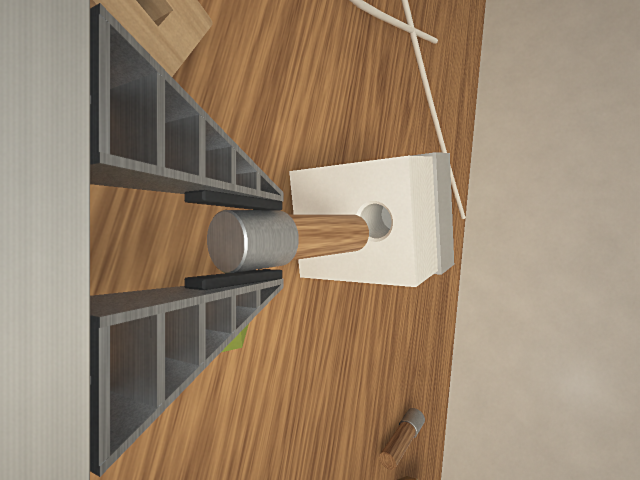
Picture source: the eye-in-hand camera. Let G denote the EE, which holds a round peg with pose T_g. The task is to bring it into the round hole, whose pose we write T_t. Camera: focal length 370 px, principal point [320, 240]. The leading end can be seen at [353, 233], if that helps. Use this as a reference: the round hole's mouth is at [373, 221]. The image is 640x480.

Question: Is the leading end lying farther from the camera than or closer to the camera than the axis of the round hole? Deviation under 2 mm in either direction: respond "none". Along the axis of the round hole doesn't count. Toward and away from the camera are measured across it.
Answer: none
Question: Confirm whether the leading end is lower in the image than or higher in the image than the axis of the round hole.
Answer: Lower
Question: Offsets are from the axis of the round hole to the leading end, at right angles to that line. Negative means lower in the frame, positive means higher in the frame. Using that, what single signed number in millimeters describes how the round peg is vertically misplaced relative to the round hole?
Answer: -2.1 mm
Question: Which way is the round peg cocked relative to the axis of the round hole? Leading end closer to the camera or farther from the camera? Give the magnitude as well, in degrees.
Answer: Closer, 1 deg
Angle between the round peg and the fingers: 9 deg
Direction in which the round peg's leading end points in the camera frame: [0.62, -0.05, 0.78]
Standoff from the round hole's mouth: 20.3 mm
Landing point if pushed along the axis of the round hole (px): [376, 225]
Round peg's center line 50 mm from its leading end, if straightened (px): [260, 261]
